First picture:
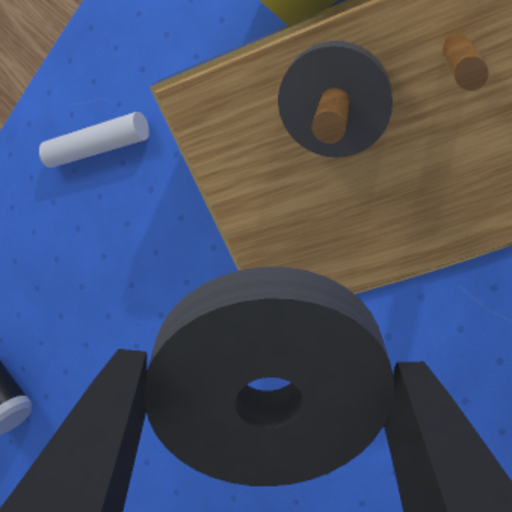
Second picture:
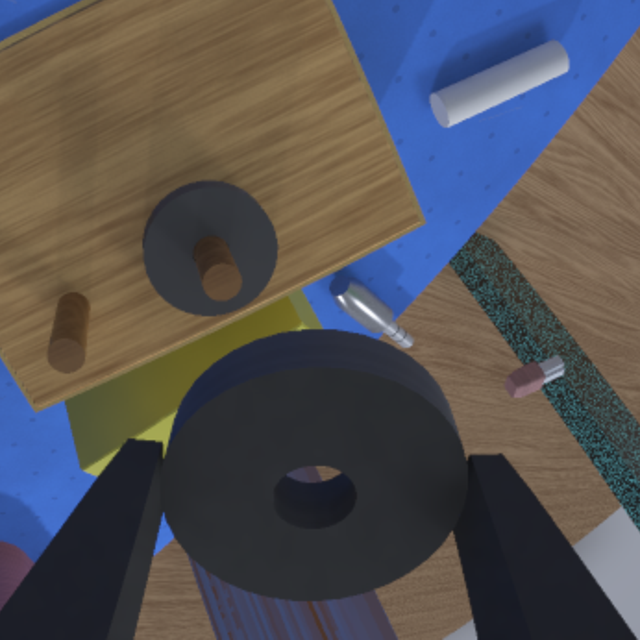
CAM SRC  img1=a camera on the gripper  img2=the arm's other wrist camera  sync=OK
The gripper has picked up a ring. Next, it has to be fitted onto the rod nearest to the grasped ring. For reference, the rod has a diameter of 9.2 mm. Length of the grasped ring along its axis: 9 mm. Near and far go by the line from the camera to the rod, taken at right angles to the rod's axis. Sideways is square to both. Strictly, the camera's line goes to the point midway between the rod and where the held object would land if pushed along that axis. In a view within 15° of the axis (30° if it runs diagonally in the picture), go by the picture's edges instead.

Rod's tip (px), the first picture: (328, 127)
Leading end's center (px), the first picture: (268, 366)
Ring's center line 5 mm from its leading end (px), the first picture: (269, 386)
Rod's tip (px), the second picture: (222, 282)
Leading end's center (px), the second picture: (313, 452)
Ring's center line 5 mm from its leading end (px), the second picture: (313, 477)
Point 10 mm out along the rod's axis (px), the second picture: (227, 297)
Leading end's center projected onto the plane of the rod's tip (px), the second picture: (223, 247)
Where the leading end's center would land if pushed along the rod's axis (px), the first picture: (326, 156)

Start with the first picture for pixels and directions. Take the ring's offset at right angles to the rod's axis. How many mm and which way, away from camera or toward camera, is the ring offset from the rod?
8 mm away from the camera.

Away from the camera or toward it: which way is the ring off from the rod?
away

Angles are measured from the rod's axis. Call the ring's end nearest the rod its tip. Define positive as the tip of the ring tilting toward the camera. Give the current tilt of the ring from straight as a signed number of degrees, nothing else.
-6

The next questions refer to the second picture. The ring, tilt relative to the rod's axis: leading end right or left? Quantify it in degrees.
Right, 12 degrees

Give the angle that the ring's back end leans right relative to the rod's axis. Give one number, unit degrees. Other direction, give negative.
-12

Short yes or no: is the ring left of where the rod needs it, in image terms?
No
